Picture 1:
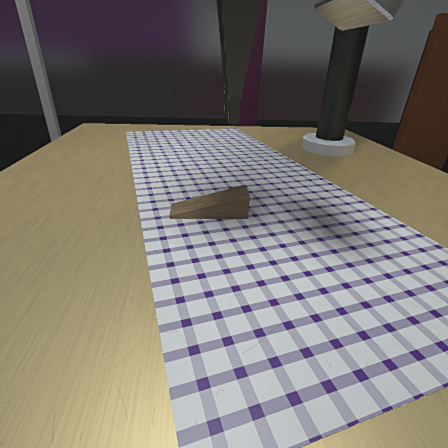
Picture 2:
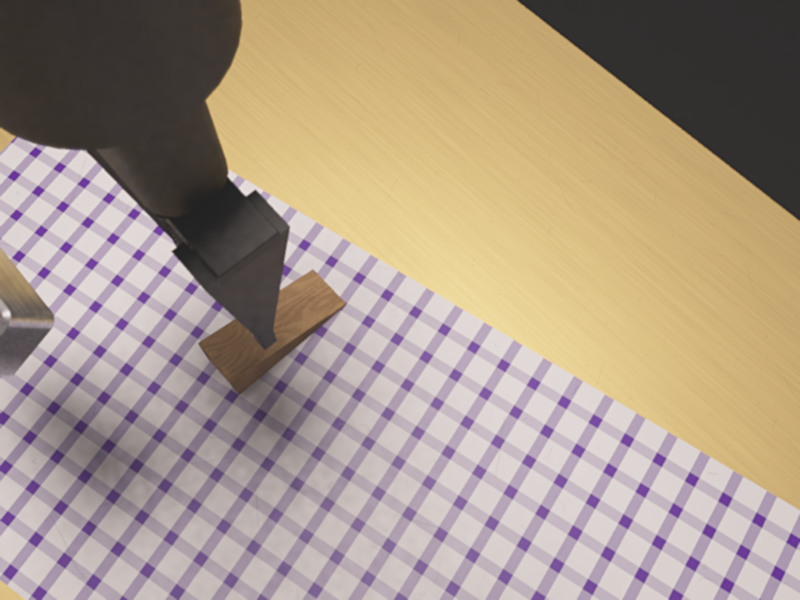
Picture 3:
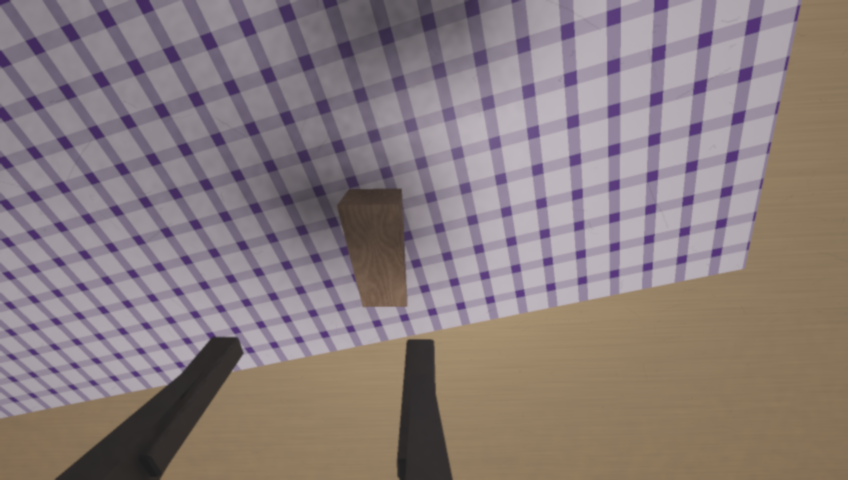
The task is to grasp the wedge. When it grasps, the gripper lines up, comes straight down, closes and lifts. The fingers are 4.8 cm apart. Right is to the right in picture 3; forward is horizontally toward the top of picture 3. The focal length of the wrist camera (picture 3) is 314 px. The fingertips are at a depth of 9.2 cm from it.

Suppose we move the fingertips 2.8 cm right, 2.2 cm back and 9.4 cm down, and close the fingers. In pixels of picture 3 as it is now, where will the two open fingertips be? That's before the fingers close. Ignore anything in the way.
(382, 254) and (464, 255)

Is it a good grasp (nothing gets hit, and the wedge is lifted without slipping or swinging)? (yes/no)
no

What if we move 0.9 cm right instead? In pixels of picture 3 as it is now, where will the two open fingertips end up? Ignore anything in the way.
(274, 345) and (438, 347)

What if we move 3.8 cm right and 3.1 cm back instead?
(378, 414) and (521, 416)
